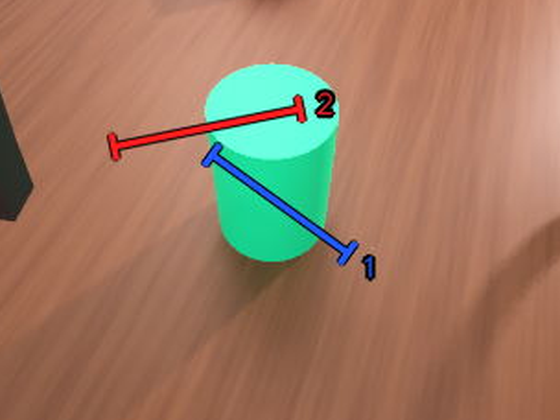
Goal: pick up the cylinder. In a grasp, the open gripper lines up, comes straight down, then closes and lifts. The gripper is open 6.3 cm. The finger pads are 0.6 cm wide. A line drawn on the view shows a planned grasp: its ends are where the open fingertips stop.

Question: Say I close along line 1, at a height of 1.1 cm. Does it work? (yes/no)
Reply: yes
